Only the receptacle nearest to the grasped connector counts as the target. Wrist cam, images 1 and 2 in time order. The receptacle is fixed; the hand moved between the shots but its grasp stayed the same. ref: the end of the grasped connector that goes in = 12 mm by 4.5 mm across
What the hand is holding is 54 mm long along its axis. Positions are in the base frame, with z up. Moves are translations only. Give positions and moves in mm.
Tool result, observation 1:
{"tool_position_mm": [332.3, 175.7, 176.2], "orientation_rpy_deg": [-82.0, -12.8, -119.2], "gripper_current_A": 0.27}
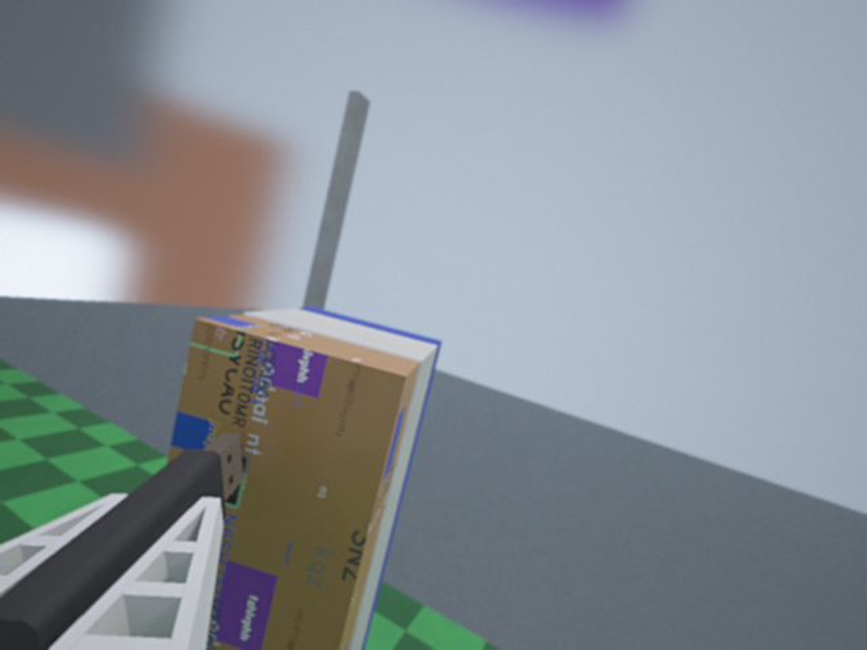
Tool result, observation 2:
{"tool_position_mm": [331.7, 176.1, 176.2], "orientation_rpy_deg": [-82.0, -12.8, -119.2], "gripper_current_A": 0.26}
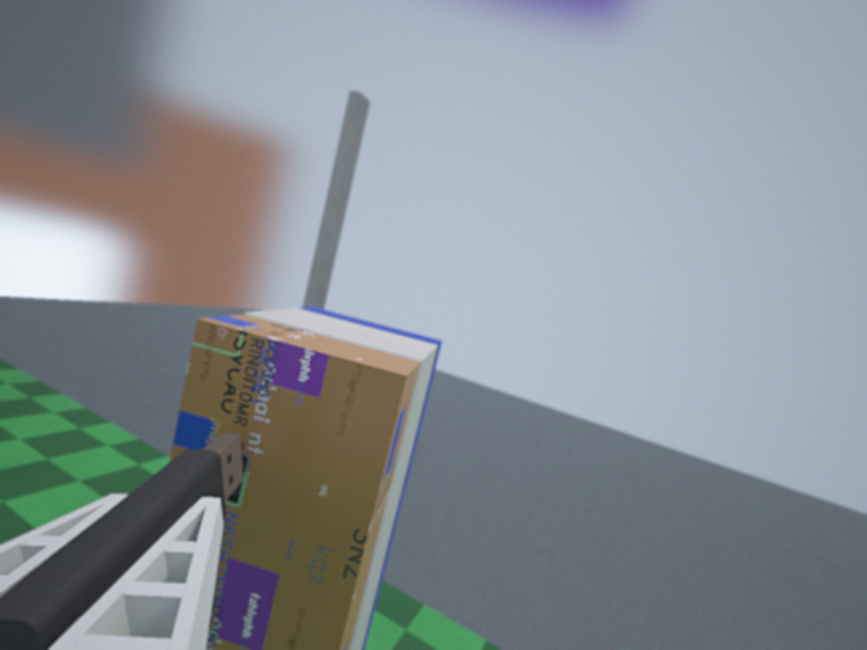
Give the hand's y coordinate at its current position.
176.1 mm
